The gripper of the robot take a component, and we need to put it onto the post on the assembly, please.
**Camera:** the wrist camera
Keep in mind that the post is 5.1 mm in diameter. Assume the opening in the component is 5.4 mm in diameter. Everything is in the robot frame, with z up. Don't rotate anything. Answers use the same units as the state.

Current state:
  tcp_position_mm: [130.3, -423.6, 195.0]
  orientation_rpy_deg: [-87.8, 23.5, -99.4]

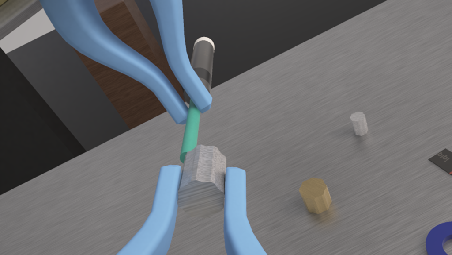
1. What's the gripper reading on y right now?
-423.6
